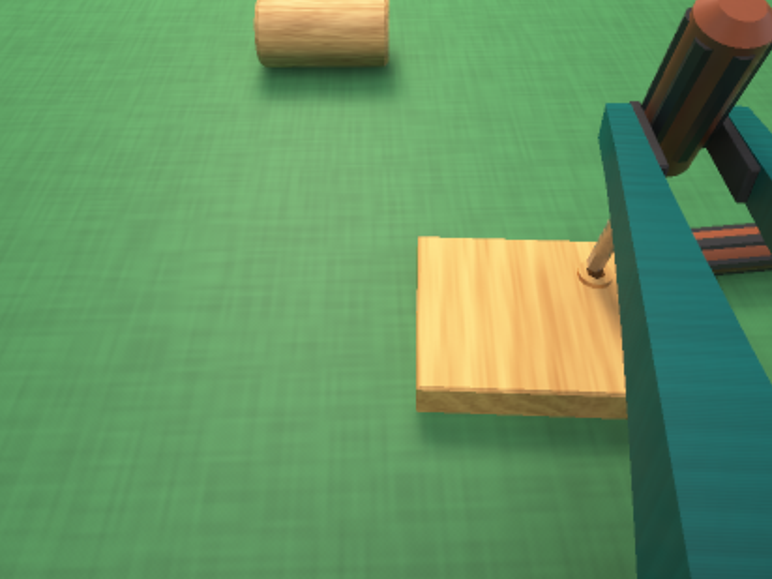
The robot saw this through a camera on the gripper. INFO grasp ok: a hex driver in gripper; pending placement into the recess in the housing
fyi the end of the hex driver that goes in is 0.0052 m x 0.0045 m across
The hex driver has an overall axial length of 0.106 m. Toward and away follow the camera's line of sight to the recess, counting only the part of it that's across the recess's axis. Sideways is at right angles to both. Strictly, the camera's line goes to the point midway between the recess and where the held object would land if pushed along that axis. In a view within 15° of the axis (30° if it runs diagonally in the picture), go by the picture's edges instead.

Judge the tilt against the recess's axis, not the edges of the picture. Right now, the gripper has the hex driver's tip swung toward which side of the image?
Left
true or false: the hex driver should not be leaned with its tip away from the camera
true
